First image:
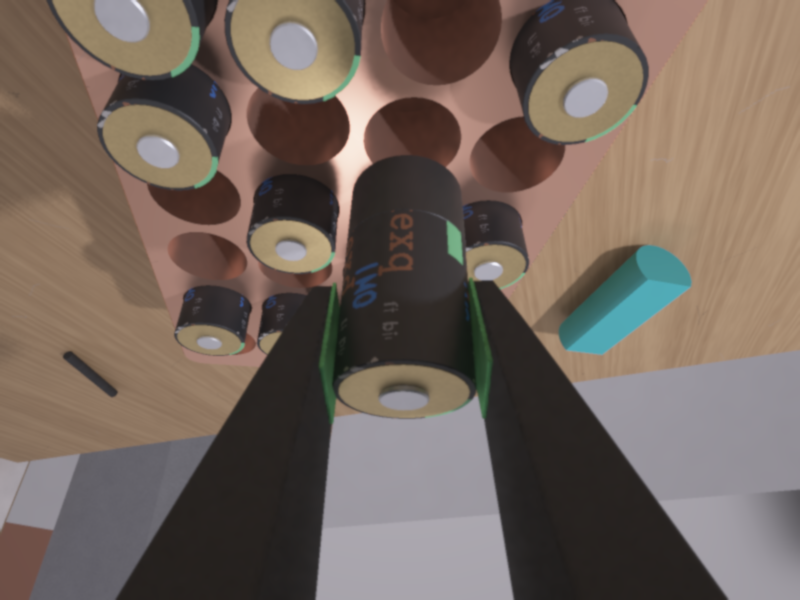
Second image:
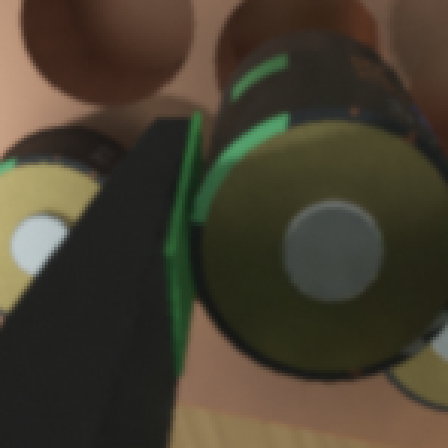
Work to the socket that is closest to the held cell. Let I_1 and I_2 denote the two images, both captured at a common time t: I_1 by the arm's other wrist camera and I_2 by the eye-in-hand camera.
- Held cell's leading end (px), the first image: [406, 198]
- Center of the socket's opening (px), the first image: [412, 141]
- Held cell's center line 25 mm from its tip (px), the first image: [405, 282]
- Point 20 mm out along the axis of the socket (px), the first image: [415, 192]
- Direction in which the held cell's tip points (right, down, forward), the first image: [0.02, -0.83, 0.56]
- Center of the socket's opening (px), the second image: [300, 64]
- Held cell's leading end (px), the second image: [314, 125]
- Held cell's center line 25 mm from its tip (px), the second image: [321, 174]
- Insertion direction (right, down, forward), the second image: [-0.01, -0.13, 0.99]
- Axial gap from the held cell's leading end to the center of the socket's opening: 25.9 mm
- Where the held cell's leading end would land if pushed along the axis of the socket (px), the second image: [315, 88]
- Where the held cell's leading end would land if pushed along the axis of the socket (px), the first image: [404, 129]
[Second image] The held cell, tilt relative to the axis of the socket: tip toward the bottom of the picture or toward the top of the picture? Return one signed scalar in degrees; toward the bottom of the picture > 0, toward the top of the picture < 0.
0
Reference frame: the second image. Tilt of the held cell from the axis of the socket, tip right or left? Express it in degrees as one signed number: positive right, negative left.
-2
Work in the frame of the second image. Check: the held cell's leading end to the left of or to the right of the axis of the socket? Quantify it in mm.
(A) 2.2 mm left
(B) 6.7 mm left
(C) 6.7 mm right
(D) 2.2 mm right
D
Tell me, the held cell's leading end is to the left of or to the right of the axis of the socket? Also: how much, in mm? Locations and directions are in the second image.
2.2 mm right
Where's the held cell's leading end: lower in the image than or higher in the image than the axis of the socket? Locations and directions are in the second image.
Lower
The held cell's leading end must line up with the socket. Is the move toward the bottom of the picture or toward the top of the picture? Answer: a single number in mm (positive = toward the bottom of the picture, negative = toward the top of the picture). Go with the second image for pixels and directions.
-3.9
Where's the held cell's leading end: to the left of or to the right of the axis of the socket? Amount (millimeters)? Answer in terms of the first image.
2.1 mm left
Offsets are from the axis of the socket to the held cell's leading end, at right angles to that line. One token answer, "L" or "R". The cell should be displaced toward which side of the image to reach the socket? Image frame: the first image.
R
